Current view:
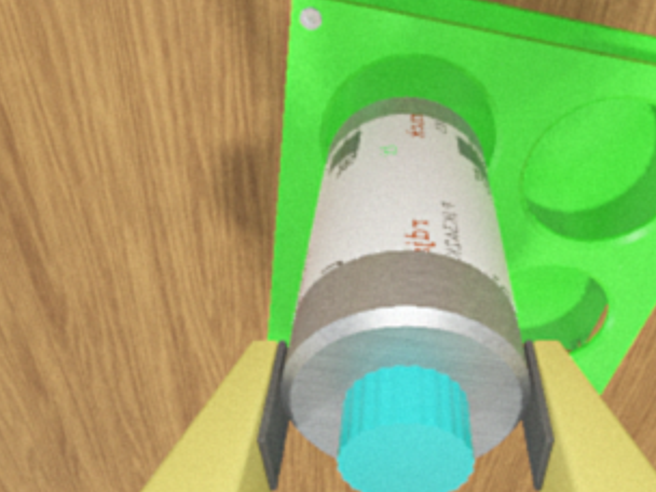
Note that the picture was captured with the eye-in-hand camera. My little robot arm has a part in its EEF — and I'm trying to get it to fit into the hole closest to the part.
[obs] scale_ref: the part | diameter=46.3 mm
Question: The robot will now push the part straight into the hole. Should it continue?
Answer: Yes. It's lined up and straight, so slide it straight in.
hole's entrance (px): (411, 145)
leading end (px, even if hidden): (405, 168)
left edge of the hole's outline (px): (326, 145)
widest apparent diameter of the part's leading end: 143 px
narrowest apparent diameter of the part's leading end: 126 px
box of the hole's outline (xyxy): [325, 60, 496, 216]
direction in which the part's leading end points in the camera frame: [0.00, -0.63, 0.78]
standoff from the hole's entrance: 18.9 mm
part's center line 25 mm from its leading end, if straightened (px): (405, 216)
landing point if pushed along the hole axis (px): (405, 139)
